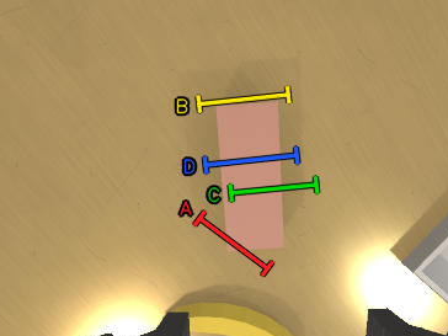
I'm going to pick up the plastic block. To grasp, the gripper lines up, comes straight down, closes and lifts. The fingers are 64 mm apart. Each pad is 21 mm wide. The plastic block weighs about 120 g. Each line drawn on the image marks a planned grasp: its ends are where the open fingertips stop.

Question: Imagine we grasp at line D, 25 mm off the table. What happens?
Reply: It's held firmly, and lifts cleanly.
